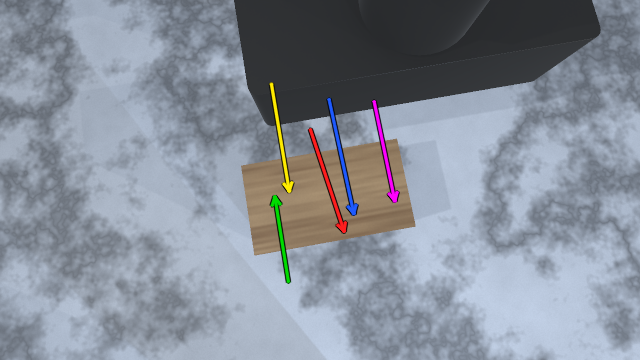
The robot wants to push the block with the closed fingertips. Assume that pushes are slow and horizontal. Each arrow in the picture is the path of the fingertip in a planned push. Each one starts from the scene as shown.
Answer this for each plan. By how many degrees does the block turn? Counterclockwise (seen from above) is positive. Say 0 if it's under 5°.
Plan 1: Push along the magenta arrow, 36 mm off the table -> -36
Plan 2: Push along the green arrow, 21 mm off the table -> -31
